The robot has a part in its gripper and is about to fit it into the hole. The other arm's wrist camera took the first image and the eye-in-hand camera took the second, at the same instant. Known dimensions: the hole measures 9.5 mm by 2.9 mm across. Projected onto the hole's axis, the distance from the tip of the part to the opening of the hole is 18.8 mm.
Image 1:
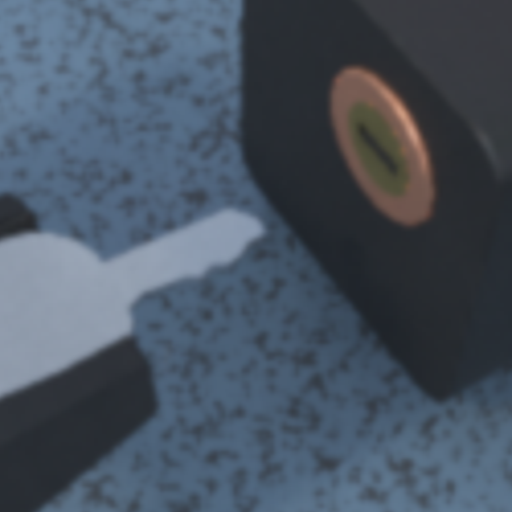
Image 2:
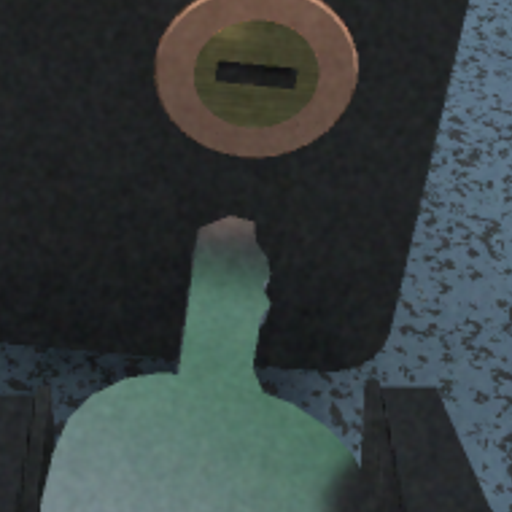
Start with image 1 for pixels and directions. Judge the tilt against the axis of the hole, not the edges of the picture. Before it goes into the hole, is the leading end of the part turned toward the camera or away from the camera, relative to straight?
toward
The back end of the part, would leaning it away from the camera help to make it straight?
No
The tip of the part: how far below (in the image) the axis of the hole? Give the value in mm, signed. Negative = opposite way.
2
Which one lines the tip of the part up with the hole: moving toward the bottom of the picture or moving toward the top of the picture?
up
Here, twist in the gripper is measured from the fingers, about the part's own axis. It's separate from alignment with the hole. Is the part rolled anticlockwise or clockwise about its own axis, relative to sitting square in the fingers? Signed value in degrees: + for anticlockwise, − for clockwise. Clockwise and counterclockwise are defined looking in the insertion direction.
-13
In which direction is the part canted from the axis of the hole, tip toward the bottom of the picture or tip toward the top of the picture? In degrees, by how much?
down, 4°
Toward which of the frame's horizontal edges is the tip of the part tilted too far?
Toward the bottom edge
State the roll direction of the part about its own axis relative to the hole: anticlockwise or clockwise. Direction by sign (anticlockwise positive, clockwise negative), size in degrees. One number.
-5
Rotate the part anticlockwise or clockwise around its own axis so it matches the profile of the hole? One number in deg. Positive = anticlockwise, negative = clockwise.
5
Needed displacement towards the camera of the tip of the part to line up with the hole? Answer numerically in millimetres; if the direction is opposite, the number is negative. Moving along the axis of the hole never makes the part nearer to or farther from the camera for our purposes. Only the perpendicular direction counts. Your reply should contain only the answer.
7
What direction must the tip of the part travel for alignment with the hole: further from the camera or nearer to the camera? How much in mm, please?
nearer, 7 mm
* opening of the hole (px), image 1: (378, 149)
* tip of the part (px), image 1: (260, 228)
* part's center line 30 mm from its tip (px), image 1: (69, 312)
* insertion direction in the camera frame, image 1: [0.83, -0.48, 0.27]
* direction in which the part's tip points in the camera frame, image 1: [0.88, -0.42, 0.21]
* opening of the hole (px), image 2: (256, 74)
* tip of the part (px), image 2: (239, 226)
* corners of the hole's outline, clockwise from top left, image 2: (217, 60), (298, 68), (294, 89), (214, 81)
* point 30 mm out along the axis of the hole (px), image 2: (271, 247)
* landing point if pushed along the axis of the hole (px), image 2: (234, 123)
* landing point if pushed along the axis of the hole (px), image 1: (367, 172)
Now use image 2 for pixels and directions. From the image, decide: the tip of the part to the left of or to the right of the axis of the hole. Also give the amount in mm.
left, 3 mm
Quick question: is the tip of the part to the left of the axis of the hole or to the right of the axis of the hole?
left
